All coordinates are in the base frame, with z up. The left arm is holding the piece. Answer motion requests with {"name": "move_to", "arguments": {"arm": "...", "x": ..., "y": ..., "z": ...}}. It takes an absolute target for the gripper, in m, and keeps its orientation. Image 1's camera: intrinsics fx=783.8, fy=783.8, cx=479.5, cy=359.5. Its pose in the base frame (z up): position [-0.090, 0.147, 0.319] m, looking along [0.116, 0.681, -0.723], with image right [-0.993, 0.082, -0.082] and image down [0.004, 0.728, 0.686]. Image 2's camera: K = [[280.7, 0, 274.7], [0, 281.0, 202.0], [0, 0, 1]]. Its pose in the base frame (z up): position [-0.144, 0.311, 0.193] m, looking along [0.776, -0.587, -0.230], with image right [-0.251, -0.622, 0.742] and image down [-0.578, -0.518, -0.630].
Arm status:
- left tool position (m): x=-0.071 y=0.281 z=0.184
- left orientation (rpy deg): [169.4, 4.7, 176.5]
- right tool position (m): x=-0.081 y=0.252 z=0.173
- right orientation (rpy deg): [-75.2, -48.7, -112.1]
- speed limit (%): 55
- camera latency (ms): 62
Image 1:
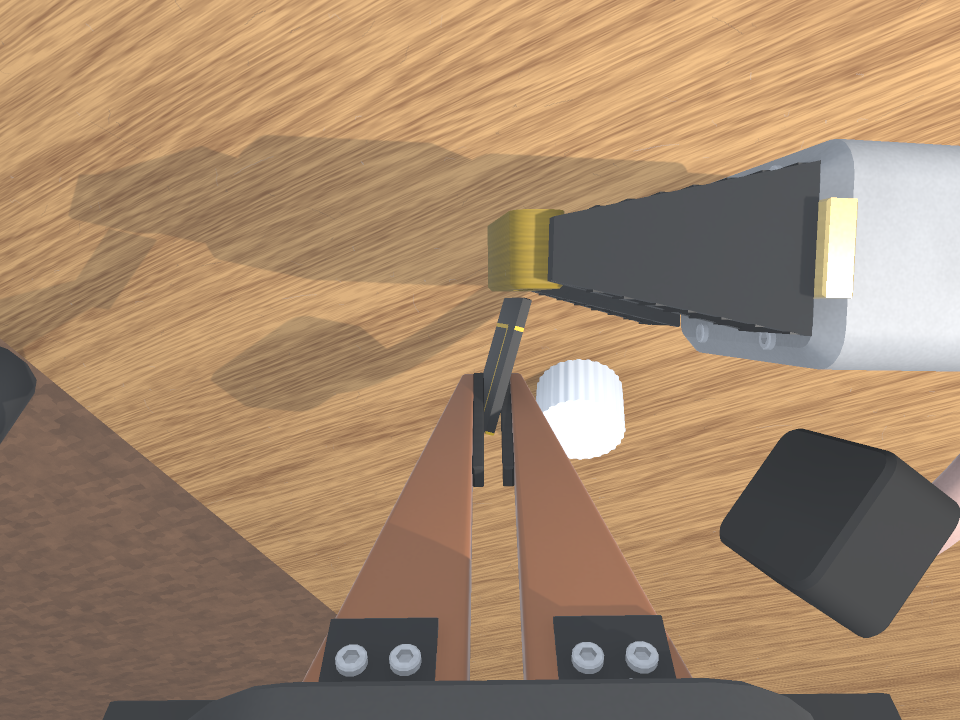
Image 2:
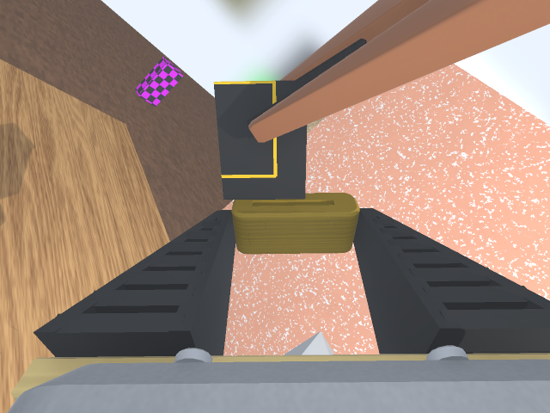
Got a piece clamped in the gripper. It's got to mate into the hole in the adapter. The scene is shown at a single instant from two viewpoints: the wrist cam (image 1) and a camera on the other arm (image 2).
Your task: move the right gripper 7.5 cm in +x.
{"name": "move_to", "arguments": {"arm": "right", "x": -0.006, "y": 0.252, "z": 0.173}}
